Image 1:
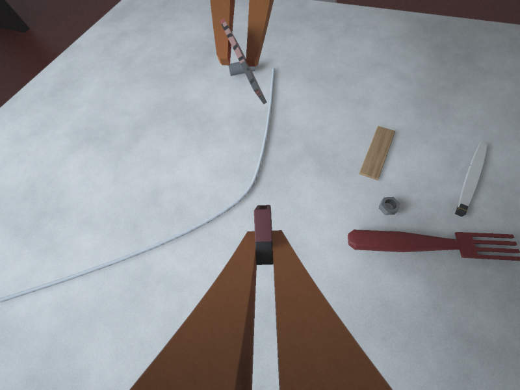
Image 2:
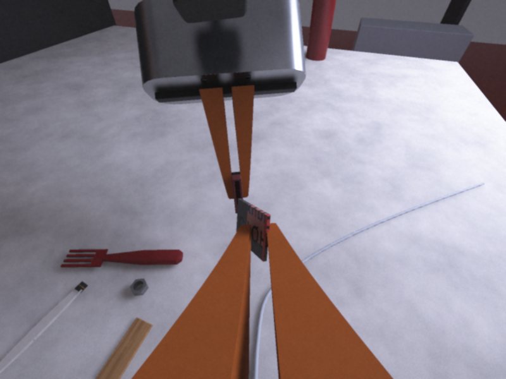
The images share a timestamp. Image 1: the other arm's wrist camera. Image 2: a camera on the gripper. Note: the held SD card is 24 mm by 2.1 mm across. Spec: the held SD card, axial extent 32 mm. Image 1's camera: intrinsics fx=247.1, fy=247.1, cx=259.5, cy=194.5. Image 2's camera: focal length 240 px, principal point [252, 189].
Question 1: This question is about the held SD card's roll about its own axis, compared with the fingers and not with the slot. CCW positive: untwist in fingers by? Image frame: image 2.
+9°
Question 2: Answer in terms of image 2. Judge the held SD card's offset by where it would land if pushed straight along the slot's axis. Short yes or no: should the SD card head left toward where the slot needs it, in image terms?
No
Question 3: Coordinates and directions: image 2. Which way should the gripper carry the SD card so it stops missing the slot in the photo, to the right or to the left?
It should carry it to the right.
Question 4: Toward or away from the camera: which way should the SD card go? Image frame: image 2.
Away from the camera
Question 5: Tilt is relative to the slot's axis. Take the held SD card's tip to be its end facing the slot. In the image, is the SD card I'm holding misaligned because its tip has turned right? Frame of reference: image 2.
No
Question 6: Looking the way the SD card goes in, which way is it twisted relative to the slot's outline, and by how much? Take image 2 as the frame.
Clockwise, 10°
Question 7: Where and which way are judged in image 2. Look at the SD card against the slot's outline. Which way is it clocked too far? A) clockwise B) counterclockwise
A
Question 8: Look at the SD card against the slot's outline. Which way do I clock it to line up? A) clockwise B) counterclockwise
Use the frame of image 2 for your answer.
B
